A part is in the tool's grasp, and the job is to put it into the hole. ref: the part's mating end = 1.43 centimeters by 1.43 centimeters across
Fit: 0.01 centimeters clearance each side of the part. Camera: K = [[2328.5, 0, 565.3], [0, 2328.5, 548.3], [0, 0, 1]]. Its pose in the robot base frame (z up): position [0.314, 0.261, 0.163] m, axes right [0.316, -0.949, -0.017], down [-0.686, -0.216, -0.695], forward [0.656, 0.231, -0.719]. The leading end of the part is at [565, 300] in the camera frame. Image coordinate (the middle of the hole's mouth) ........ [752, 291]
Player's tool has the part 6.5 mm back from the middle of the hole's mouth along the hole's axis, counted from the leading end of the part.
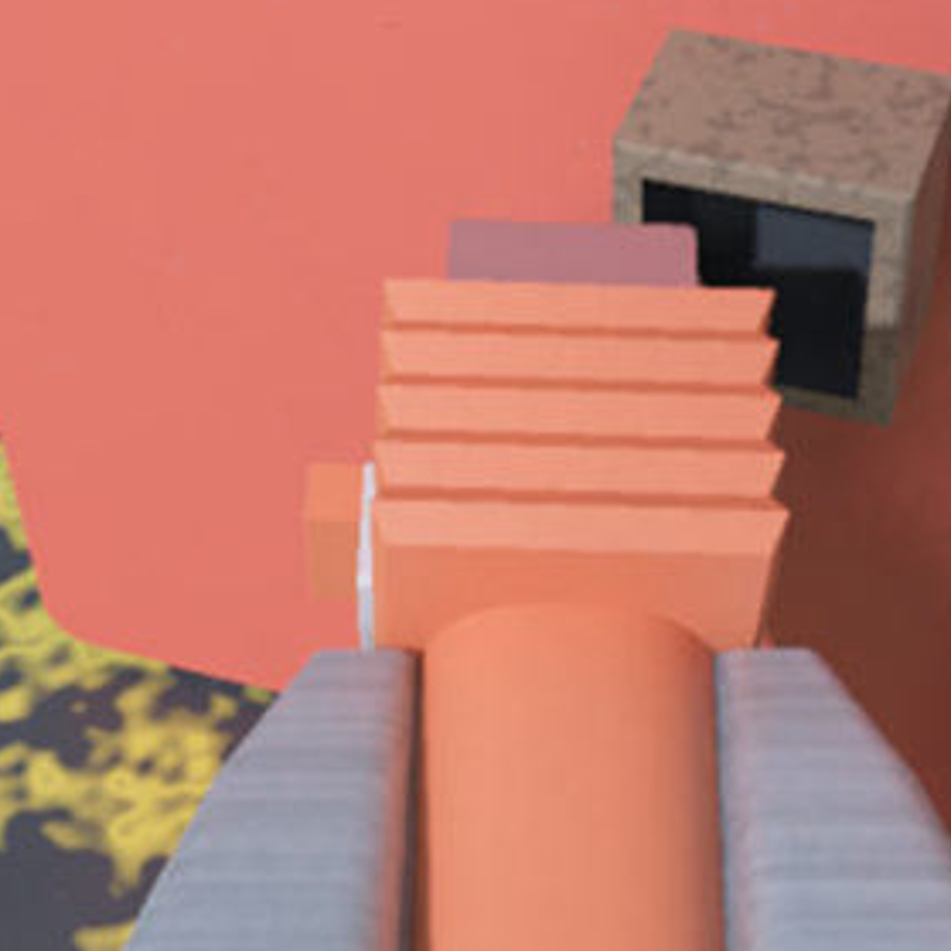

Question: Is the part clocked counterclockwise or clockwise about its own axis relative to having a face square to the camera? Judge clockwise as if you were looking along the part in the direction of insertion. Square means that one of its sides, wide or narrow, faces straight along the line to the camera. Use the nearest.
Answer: Clockwise

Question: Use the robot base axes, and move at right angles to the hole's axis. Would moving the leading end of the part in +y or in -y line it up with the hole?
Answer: -y

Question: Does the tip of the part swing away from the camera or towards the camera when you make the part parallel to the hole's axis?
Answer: Away

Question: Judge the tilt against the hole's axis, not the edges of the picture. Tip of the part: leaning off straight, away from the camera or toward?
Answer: Toward

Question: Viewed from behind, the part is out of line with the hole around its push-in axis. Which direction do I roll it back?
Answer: Counterclockwise

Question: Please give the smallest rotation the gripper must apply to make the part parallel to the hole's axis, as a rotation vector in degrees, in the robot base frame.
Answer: [0, 8, -18]

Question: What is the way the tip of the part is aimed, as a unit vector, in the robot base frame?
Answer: [0.94, 0.31, 0.14]

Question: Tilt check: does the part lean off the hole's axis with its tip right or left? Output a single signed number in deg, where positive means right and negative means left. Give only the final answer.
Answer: -20

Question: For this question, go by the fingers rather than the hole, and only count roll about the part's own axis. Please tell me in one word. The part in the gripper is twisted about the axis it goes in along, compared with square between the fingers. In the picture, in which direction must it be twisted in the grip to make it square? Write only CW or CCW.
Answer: CCW

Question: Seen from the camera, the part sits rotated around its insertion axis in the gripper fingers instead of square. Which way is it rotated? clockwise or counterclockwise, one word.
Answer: clockwise

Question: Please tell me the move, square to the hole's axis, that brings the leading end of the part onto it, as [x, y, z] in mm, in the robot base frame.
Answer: [0.0, -10.0, -2.0]

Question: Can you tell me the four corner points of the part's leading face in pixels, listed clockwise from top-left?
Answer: [454, 218], [687, 226], [668, 376], [453, 369]

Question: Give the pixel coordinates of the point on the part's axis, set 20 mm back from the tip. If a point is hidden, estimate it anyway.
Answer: [565, 569]

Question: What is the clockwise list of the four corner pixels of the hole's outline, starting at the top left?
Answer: [641, 176], [876, 220], [858, 402], [640, 357]

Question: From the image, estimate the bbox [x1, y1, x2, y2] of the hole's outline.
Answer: [640, 176, 876, 402]

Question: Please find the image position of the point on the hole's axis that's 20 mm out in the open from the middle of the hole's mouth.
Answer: [659, 509]

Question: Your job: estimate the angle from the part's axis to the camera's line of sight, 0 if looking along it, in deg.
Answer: 48

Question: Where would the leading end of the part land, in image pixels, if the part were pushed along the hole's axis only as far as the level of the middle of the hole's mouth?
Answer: [598, 236]
